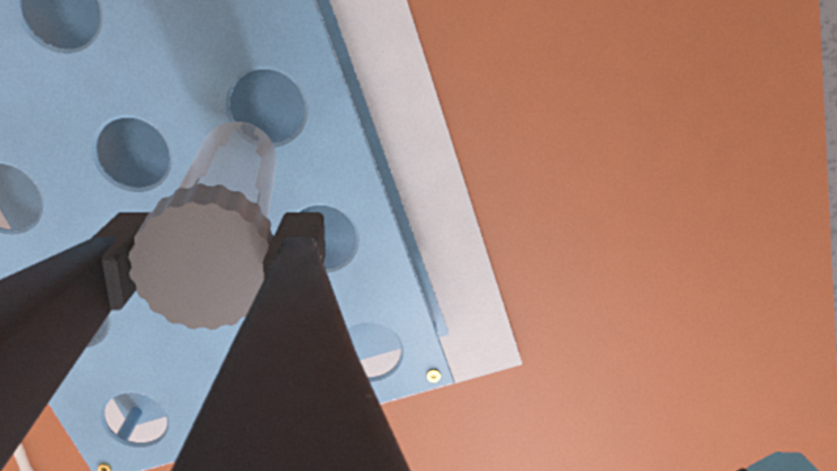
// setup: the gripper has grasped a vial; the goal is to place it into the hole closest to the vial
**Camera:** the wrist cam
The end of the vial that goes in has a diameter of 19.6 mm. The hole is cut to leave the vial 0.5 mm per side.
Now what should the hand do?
Tilt the vial's rear end 7 degrees left, pivoting on its leading end. Move the vial 5.9 mm right and 10.4 mm toward the top of the picture. Then slide it straight in.
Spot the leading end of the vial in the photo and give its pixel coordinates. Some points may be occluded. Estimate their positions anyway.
(238, 157)
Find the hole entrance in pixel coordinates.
(266, 107)
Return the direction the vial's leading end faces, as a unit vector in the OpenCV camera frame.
[-0.12, -0.39, 0.91]
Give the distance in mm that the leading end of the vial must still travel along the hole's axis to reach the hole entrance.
12.4 mm
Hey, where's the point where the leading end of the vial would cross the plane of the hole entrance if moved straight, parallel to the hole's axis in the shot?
(248, 144)
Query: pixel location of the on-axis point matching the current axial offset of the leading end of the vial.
(258, 118)
